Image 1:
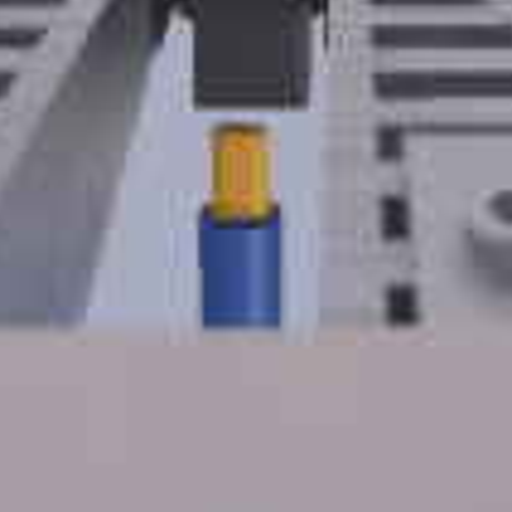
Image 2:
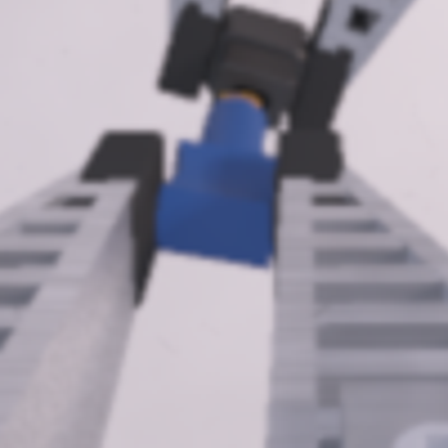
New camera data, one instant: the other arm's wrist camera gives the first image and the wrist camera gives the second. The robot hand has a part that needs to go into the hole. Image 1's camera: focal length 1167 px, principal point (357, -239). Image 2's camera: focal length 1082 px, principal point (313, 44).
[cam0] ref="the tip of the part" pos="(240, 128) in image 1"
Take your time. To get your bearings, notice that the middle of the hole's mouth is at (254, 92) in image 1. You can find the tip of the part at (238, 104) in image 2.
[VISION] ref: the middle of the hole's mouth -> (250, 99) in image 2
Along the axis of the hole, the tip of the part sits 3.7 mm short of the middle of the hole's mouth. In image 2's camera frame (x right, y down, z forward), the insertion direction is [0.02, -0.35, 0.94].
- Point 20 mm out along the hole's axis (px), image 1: (257, 275)
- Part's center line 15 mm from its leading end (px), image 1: (241, 274)
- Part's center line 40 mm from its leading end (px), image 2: (218, 217)
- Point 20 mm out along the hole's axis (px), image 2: (238, 159)
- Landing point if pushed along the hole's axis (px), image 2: (241, 94)
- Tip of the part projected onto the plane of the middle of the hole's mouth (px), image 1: (239, 93)

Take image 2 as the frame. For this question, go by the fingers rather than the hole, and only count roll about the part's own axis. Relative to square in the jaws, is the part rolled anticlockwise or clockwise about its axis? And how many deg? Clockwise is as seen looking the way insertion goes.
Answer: Can't tell exactly from this view: somewhere between 21° clockwise and 8° anticlockwise. A closer look or another angle would help.

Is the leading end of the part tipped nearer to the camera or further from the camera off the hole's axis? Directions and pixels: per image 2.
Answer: Further

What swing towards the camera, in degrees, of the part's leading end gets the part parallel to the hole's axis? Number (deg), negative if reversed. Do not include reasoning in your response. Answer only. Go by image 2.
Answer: 6

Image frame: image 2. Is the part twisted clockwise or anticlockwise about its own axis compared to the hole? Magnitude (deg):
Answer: Hard to tell from this view: somewhere between 3° anticlockwise and 32° anticlockwise. A closer look or another angle would help.
